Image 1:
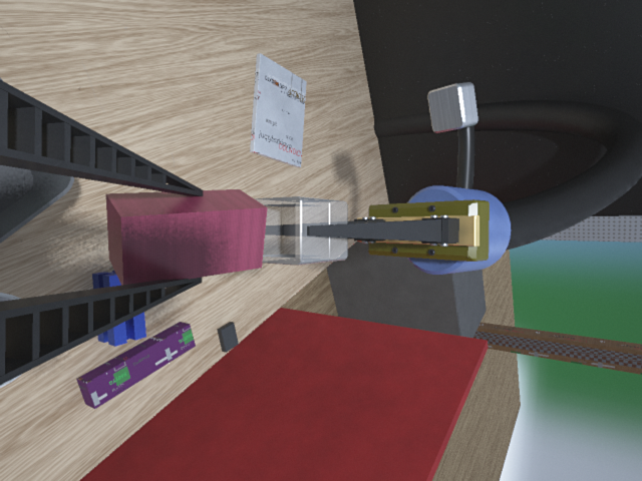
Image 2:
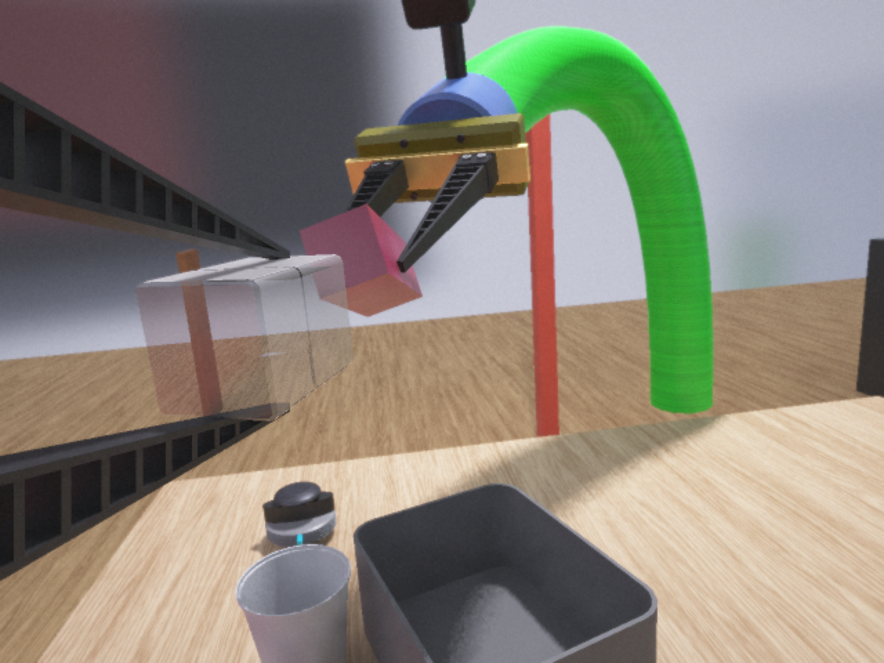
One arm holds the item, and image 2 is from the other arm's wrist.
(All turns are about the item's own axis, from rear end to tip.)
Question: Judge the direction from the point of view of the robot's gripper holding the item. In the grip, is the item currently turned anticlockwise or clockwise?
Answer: Clockwise

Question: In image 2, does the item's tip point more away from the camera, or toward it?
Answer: Toward
